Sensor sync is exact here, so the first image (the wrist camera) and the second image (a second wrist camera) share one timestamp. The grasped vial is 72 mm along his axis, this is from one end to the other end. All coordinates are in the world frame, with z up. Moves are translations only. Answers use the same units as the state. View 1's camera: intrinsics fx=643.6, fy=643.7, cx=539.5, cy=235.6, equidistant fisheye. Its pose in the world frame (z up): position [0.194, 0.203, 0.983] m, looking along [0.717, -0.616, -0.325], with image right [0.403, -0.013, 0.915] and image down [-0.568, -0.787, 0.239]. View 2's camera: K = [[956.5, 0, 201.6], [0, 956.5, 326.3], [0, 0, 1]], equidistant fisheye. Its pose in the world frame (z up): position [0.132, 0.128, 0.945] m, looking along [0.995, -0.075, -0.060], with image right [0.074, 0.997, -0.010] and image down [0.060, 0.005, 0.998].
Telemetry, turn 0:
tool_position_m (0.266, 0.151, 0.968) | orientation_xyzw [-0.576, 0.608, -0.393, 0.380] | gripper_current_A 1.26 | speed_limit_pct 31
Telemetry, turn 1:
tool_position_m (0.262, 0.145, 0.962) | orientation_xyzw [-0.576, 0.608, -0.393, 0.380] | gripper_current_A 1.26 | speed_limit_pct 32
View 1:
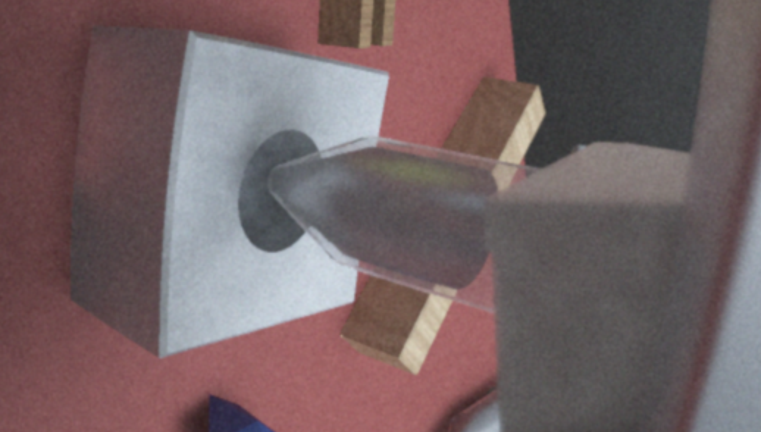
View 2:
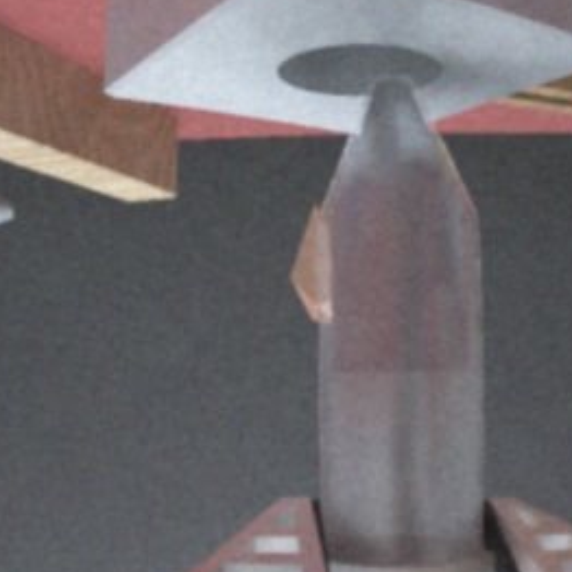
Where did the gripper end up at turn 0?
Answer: (0.266, 0.151, 0.968)

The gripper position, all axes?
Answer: (0.262, 0.145, 0.962)
